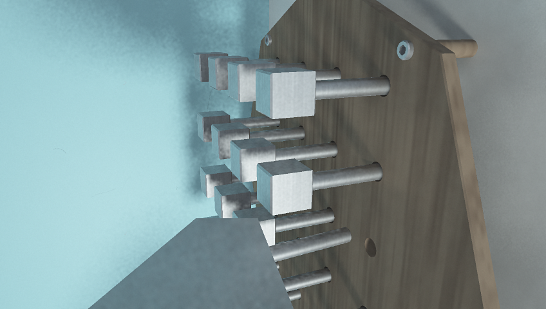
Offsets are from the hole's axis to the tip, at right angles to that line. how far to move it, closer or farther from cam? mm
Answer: closer, 6.1 mm
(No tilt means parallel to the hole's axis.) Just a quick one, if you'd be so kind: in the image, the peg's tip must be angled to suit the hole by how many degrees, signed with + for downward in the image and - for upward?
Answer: +2.4°
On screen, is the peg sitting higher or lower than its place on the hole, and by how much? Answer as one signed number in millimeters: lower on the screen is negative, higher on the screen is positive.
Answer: +5.8 mm
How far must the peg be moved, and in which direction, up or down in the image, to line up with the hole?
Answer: 5.8 mm down
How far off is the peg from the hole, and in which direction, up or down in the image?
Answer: 5.8 mm up
